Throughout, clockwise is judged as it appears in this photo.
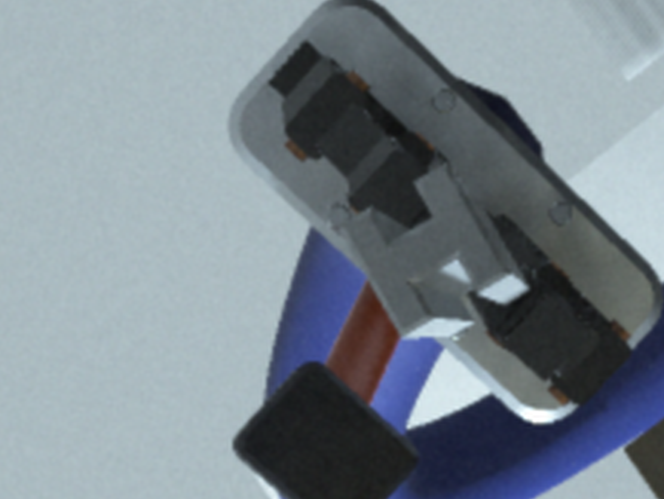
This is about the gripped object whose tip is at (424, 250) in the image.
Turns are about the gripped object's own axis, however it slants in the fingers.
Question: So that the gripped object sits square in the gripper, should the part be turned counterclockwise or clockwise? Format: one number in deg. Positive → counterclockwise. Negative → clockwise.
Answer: 16.9
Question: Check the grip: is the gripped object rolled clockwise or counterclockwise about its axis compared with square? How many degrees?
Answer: clockwise, 16.9 degrees
